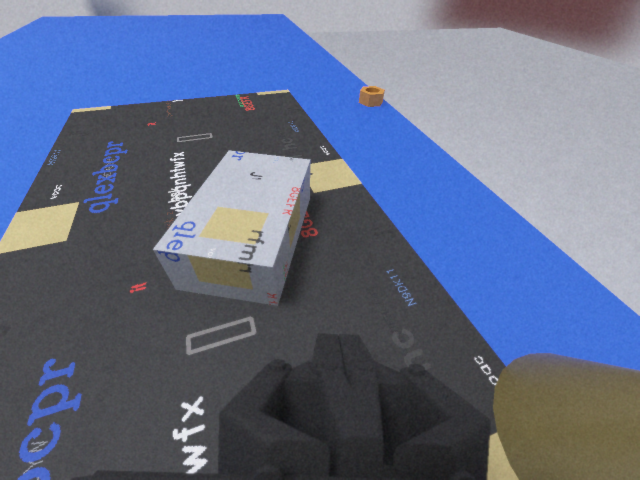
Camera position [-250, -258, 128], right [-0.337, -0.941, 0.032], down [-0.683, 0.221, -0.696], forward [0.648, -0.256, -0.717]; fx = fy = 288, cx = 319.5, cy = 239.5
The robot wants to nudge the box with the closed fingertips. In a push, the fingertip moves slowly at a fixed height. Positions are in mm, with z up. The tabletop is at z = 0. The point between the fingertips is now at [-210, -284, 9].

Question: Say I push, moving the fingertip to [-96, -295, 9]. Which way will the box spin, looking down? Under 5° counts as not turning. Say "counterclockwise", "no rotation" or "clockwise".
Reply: counterclockwise

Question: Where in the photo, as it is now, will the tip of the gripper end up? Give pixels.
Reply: [290, 194]

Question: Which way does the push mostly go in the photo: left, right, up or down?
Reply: up

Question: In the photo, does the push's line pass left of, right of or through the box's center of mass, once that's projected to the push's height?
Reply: Right of it
